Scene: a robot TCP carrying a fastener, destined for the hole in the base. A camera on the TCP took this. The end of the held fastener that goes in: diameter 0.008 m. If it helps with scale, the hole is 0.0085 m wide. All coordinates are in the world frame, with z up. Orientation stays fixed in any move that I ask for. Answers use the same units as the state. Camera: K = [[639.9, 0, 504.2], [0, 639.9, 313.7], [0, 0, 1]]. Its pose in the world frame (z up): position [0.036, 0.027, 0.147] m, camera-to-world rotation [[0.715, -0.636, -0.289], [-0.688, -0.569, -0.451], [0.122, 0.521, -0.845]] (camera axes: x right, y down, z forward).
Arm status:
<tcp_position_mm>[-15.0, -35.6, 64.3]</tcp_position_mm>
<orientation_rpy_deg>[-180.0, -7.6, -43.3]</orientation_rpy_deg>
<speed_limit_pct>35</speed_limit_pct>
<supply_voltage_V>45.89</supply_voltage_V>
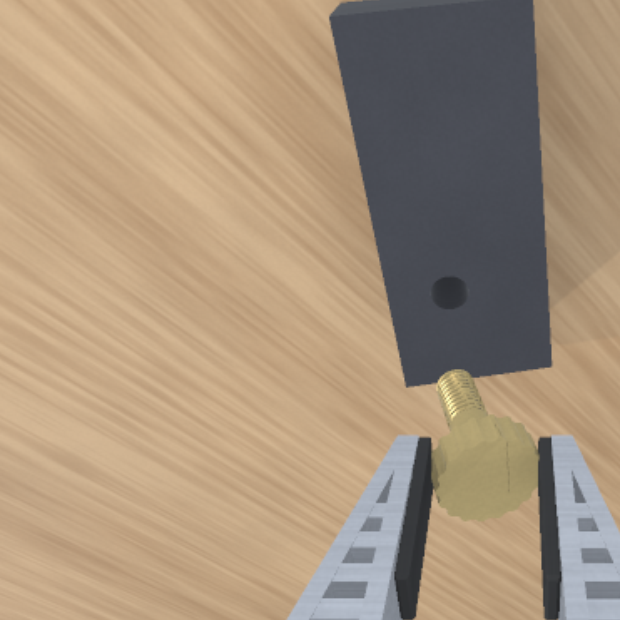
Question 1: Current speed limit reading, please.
35%
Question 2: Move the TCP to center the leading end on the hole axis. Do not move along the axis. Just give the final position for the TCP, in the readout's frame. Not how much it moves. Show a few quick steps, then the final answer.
Now at [-15.0, -35.6, 64.3]
Move by [7.8, 7.5, 0.0]
x: -15.0 + 7.8 = -7.2
y: -35.6 + 7.5 = -28.1
z: 64.3 + 0.0 = 64.3
Answer: [-7.2, -28.1, 64.3]
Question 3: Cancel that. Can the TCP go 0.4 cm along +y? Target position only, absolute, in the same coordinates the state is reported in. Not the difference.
[-15.0, -31.6, 64.3]
